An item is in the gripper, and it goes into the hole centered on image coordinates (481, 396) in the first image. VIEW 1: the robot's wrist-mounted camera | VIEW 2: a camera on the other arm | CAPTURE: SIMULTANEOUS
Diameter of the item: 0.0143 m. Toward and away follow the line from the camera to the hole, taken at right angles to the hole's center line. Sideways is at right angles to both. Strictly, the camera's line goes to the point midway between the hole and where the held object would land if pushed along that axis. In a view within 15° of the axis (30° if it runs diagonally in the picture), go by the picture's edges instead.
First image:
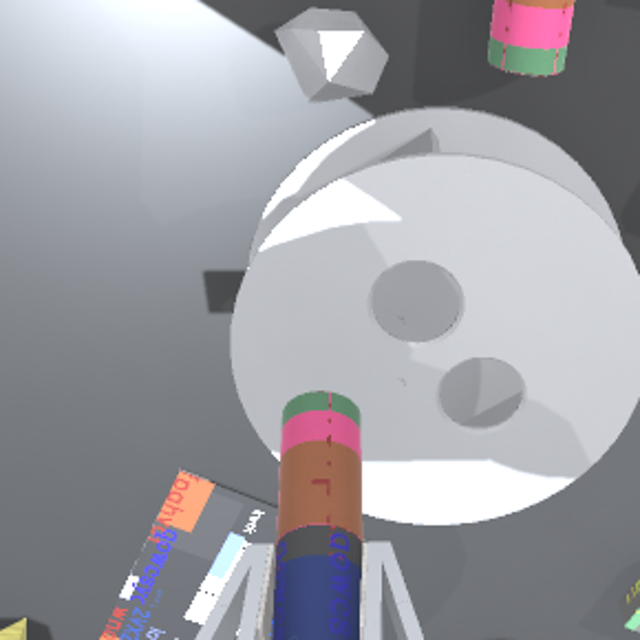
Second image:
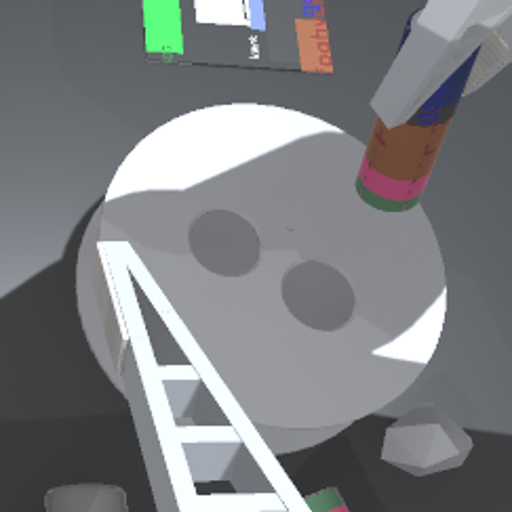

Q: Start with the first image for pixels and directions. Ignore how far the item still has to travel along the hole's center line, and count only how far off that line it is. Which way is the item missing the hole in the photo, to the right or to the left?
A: It's missing it to the left.
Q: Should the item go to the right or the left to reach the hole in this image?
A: The right
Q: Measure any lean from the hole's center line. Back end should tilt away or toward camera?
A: toward
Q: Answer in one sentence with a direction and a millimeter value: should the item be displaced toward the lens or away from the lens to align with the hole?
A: It should be displaced 9 mm away from the lens.
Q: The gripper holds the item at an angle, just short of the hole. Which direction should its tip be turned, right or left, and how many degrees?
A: Right, 2 degrees
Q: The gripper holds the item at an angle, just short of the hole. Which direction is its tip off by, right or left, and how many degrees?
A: Left, 2 degrees
